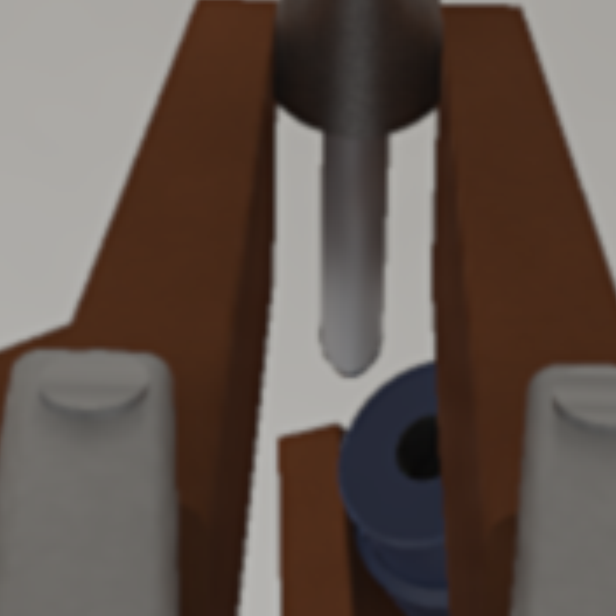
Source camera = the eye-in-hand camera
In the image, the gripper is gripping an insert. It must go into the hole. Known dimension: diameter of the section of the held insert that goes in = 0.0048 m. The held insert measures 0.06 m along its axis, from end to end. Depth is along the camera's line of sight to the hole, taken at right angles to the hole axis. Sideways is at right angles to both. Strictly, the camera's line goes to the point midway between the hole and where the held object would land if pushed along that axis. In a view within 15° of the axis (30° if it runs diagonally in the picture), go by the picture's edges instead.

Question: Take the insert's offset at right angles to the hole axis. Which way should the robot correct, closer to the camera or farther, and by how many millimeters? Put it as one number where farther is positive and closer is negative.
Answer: -0.7 mm
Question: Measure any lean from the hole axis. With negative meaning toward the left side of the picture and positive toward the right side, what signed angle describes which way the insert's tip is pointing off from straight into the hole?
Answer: -25°
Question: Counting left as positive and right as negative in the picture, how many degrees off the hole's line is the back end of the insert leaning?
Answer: -25°
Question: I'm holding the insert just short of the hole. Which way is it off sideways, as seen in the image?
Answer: Left.
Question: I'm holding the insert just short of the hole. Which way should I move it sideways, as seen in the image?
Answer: Right.
